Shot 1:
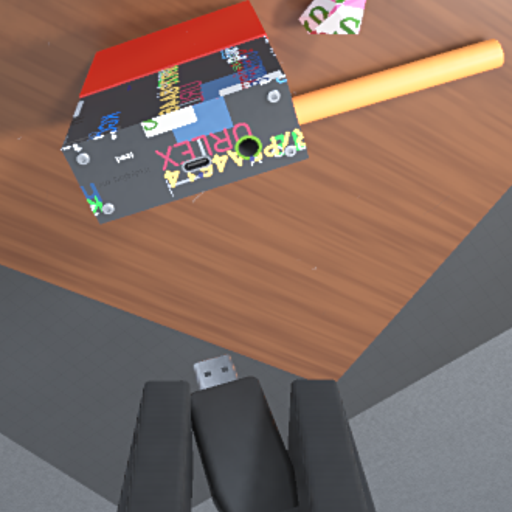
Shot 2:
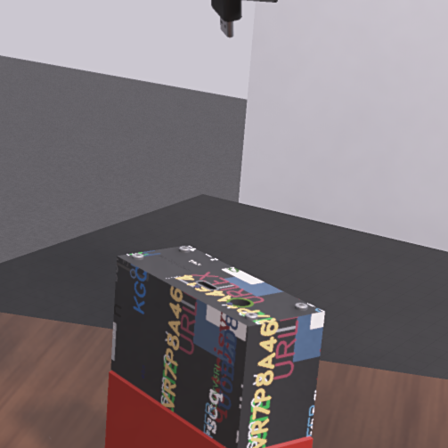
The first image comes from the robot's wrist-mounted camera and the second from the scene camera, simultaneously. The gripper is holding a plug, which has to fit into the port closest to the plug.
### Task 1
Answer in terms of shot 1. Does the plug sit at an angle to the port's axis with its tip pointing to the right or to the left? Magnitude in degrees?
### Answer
Left, 13°
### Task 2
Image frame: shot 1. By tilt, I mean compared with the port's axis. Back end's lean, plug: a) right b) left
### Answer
a
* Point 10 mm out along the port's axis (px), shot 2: [209, 258]
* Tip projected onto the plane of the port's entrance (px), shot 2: [207, 285]
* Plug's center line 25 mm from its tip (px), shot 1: [253, 483]
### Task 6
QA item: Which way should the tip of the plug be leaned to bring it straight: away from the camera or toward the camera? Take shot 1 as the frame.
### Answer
The tip should be leaned 12° away from the camera.
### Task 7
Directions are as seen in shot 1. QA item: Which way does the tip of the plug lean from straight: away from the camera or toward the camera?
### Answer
The tip leans 12° toward the camera.
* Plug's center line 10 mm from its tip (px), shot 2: [226, 4]
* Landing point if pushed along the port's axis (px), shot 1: [196, 163]
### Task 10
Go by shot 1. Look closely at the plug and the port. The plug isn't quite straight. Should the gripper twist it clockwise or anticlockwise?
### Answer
anticlockwise
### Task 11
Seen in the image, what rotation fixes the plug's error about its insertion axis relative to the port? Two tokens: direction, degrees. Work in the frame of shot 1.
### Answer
anticlockwise 18
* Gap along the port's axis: 87 mm
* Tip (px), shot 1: [211, 361]
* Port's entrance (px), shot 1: [196, 164]
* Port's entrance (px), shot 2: [207, 285]
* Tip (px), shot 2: [227, 32]
